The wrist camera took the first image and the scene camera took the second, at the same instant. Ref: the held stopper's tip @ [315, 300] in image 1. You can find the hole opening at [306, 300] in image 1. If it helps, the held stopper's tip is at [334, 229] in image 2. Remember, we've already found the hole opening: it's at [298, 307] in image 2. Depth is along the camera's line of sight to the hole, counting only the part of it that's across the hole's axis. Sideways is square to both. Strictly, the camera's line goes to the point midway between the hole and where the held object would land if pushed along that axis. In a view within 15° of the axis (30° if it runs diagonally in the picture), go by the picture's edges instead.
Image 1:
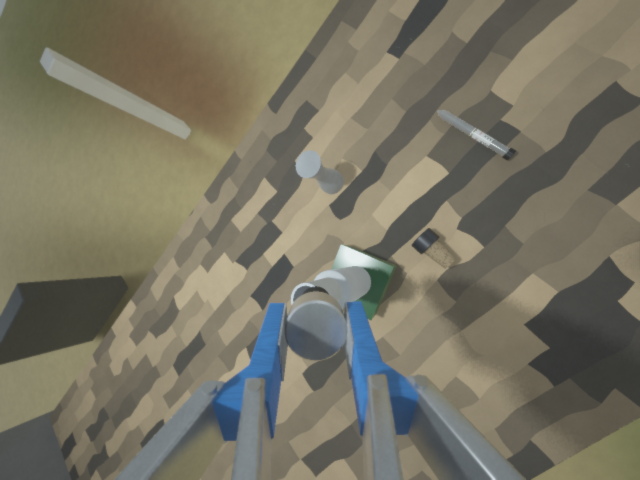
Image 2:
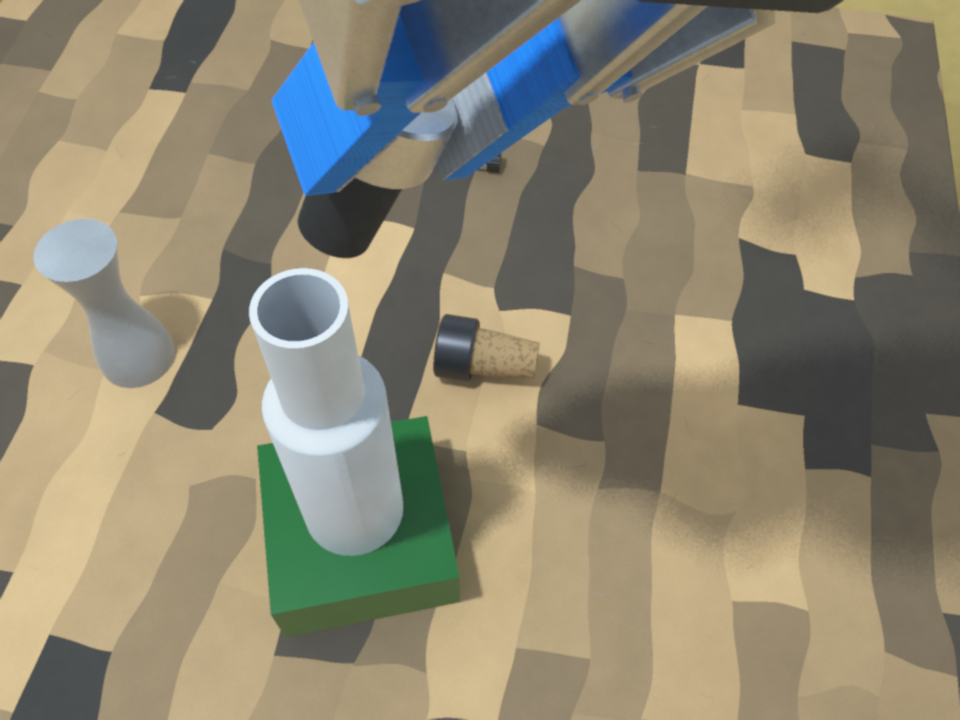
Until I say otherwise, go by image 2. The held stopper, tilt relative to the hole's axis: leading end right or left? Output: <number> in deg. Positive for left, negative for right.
26
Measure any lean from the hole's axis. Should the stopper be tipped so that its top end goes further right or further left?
left
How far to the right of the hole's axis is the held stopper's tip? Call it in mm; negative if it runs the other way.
13.8
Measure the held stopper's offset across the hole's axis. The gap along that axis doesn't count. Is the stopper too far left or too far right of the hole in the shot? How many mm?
Right, 13.8 mm
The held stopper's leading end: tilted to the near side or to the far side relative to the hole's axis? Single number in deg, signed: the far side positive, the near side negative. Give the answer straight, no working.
-1
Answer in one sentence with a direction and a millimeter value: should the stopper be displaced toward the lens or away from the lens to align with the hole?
It should be displaced 9.0 mm toward the lens.
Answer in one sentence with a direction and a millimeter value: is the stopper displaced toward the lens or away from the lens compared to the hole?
It is displaced 9.0 mm away from the lens.
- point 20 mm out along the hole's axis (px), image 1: [292, 305]
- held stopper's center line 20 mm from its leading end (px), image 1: [315, 311]
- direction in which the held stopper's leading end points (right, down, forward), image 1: [-0.03, -0.09, 1.00]
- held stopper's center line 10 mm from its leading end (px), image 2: [346, 203]
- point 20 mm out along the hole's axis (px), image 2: [286, 261]
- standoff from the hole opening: 17.6 mm
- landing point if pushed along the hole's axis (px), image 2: [342, 271]
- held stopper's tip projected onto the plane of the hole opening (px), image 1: [325, 296]
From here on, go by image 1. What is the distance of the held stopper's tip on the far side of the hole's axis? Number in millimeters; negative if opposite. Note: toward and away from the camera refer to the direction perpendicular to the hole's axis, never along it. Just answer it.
-16.3
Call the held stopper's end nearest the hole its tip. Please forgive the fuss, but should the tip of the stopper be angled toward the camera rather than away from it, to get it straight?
Yes
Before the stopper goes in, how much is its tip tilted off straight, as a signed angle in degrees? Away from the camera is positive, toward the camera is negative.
+20°
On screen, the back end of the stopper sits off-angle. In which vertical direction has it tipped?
Down
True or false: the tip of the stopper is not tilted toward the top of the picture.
False
